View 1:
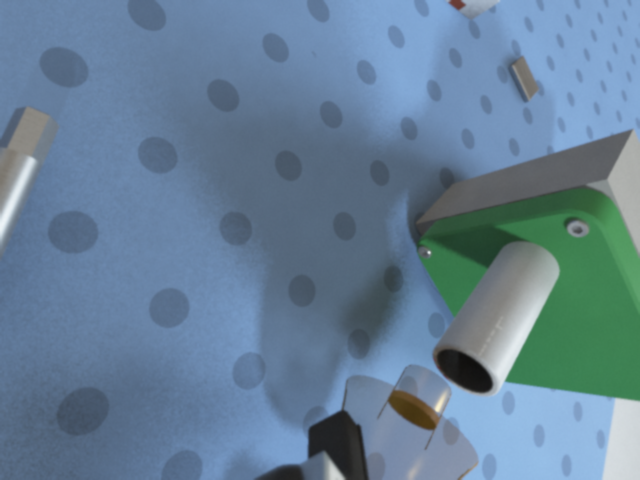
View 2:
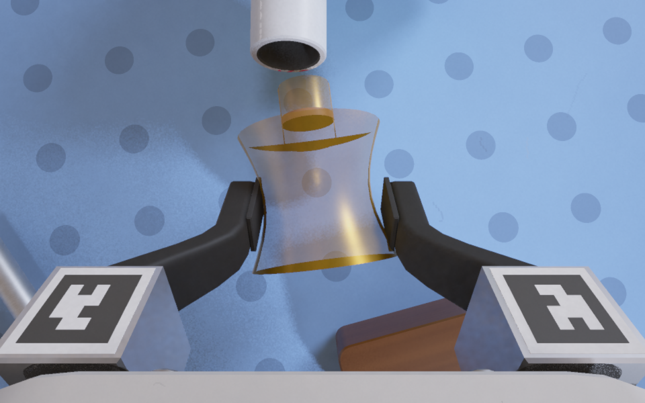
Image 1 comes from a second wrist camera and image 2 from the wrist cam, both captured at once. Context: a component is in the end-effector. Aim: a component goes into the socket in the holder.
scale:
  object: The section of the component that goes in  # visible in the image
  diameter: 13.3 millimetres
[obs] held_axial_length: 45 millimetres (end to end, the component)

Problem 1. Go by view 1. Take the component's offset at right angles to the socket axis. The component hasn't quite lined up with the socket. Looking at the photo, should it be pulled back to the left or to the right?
It should be pulled back to the right.

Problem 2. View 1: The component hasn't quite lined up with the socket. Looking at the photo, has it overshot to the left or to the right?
It has overshot to the left.

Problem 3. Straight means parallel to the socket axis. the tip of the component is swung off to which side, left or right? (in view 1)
left

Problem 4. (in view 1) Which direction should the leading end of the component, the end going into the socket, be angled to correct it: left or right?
right

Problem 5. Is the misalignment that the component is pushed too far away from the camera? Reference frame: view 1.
Yes

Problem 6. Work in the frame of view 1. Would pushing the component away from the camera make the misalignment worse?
Yes

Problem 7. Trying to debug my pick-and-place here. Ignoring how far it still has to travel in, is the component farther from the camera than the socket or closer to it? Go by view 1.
Farther

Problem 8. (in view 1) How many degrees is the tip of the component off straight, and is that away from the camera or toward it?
5.0°, toward the camera

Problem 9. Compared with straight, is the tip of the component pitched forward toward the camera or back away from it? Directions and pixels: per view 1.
The tip is pitched forward toward the camera.
